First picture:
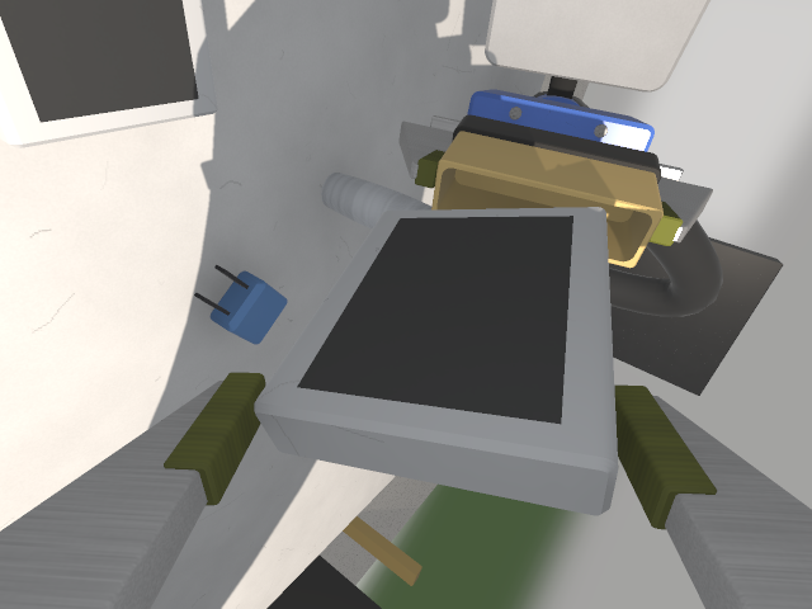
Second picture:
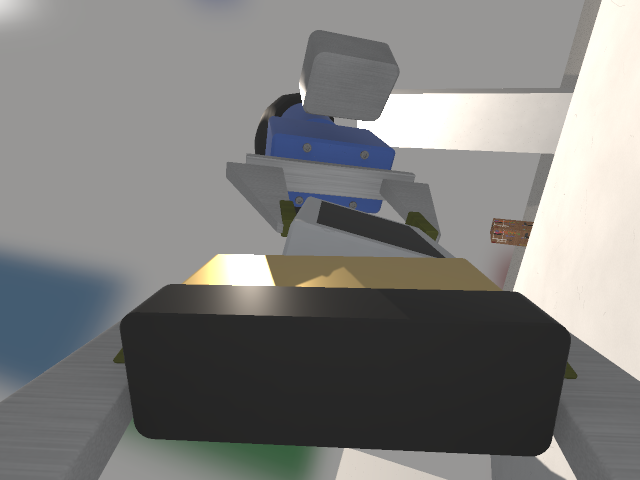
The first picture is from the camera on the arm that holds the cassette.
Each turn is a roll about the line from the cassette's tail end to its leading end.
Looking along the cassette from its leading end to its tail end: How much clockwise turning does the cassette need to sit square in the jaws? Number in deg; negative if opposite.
-9
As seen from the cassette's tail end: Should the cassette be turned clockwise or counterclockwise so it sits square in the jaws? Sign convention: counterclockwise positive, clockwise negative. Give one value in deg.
-9
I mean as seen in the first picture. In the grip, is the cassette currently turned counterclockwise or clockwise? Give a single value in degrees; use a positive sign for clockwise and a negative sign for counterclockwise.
-9
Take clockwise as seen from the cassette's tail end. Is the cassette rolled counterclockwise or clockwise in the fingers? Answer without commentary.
Counterclockwise
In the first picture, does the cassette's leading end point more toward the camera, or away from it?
Away
